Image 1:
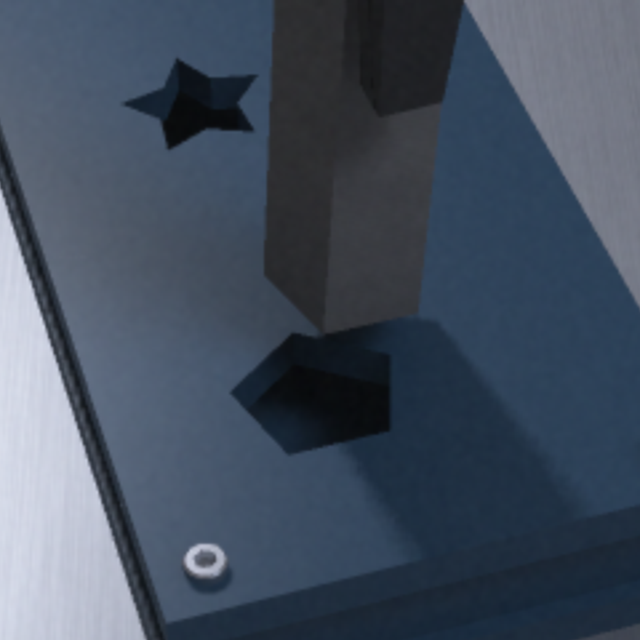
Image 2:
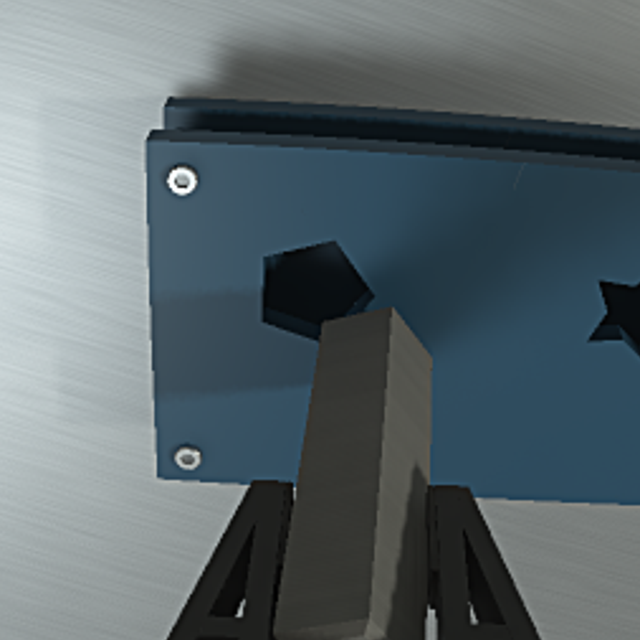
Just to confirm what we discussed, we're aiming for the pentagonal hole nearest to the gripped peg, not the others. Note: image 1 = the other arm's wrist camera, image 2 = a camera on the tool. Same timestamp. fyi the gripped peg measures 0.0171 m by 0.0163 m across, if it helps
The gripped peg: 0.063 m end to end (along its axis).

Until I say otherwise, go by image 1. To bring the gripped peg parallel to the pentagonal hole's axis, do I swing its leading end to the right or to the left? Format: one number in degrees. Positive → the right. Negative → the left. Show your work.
Leading end at (347, 284)
20 mm back along its center line: (357, 144)
If it were straight, that would be at (344, 140)
The difference has a component of 12.9 px to the right
At about 9.96 px/mm, that's 12.9 / 9.96 = 1.3 mm
Its back end leans asin(1.3 / 20) = 4° that way, so its leading end points to the left
Answer: 4
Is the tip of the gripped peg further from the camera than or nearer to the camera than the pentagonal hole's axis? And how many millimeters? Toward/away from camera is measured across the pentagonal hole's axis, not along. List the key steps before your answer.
Image 1: leading end at (347, 284), pentagonal hole at (318, 392)
Image 2: leading end at (371, 350), pentagonal hole at (312, 293)
Let g be the gap along the axis, d the offset away from image 1's camera, and s the offset to the right in image 1
s ≈ 3.3 mm
In image 1 it looks 11.4 mm out along the axis: 0.69 g + 0.73 d - 0.01 s = 11.4
In image 2 it looks 9.7 mm across the axis (right is positive): 0.97 d - 0.22 s = 9.7
Solving: g = 5.2 mm, d = 10.7 mm
Answer: further, 10.7 mm
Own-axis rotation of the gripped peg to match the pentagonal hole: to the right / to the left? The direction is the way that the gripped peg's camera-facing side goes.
left
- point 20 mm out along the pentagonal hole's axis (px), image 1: (314, 253)
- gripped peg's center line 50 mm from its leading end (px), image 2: (349, 592)
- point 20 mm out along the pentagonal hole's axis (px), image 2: (305, 362)
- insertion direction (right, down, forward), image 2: [0.02, -0.53, 0.85]
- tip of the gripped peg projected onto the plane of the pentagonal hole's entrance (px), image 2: (372, 332)
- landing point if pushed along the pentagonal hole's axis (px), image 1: (347, 320)
